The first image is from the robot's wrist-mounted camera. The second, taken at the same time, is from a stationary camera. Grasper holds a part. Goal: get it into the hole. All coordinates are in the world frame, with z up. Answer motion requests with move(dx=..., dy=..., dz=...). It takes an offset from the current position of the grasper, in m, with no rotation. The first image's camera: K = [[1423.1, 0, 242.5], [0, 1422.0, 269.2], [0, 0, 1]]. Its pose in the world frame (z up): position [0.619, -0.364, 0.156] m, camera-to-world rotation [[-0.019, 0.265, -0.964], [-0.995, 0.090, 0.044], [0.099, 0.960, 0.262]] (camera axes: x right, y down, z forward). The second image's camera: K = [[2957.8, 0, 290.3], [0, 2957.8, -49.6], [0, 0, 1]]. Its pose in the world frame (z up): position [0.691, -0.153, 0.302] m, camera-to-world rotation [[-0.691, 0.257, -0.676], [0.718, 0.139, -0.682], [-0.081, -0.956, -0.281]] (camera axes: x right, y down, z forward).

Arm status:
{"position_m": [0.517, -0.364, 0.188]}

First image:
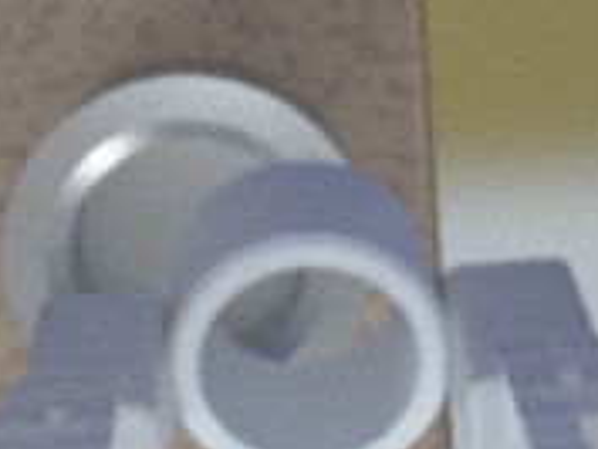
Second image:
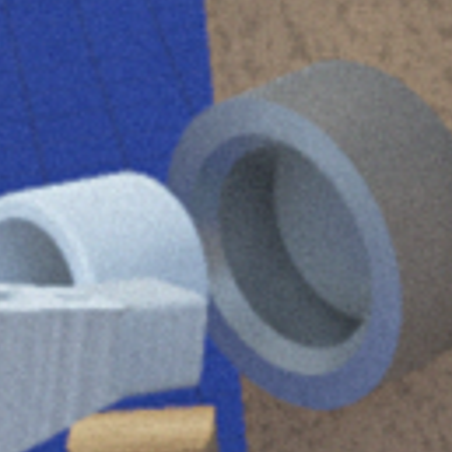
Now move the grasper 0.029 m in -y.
move(dx=0.000, dy=-0.029, dz=0.000)
